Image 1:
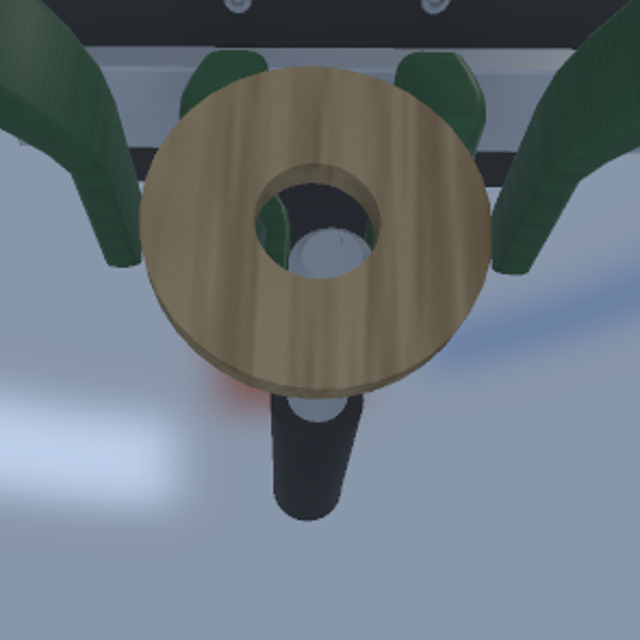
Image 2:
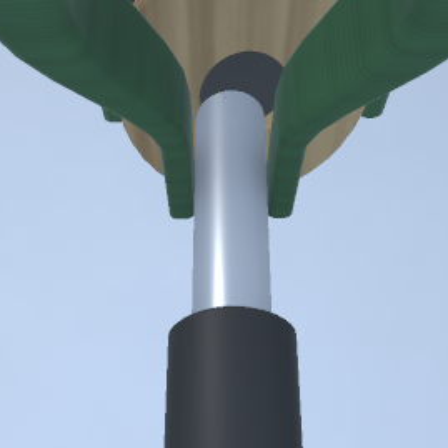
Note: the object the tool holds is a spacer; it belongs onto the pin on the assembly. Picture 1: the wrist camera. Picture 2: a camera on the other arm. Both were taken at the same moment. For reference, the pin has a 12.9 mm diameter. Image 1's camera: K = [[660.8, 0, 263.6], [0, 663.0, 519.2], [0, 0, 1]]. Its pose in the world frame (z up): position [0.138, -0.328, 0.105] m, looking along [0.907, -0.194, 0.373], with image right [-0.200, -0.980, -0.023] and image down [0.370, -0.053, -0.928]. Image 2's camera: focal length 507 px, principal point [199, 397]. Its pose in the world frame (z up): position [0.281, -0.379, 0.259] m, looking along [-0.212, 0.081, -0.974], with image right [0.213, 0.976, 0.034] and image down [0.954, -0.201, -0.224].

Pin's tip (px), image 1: [332, 255]
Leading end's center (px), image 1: [314, 237]
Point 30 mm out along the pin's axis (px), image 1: [353, 65]
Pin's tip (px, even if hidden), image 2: [229, 113]
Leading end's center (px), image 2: [244, 98]
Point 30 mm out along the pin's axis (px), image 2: [229, 5]
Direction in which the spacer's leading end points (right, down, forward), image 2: [0.05, 0.91, -0.42]
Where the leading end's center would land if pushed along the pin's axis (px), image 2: [244, 109]
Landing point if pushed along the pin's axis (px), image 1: [313, 250]

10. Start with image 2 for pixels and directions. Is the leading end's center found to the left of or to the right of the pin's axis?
Right

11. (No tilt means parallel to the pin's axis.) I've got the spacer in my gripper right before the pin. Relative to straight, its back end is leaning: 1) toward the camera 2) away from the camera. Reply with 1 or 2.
2

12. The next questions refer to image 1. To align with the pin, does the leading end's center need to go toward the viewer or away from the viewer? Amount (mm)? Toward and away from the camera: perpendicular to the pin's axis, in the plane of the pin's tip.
0.6 mm toward

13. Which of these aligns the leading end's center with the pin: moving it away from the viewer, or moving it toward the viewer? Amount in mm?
0.6 mm toward
